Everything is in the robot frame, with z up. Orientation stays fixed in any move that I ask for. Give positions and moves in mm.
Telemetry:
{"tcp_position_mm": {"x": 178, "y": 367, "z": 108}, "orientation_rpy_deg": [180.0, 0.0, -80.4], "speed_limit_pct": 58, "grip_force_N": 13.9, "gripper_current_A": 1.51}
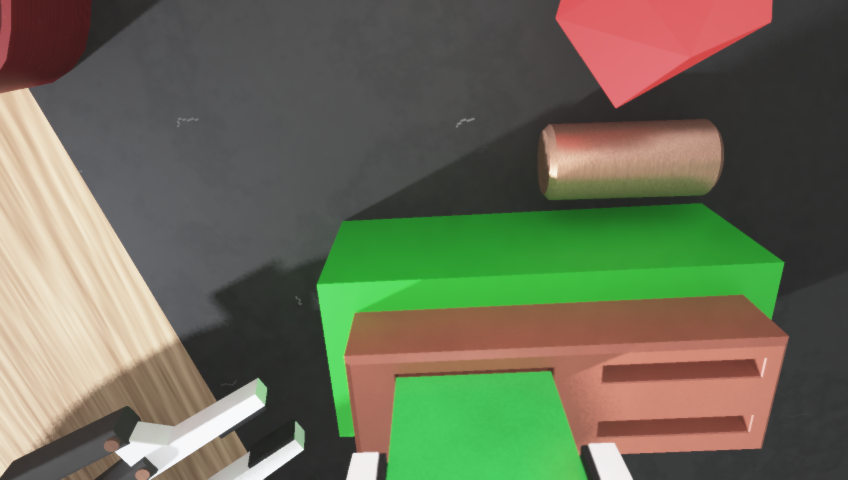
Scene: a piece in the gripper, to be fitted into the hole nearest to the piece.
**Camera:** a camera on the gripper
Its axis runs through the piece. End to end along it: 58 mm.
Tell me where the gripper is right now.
{"x": 178, "y": 367, "z": 108}
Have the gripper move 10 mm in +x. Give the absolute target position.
{"x": 188, "y": 367, "z": 108}
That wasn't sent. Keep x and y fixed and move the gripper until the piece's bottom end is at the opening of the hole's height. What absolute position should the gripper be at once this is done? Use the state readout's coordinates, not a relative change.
{"x": 178, "y": 367, "z": 108}
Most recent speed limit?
58%
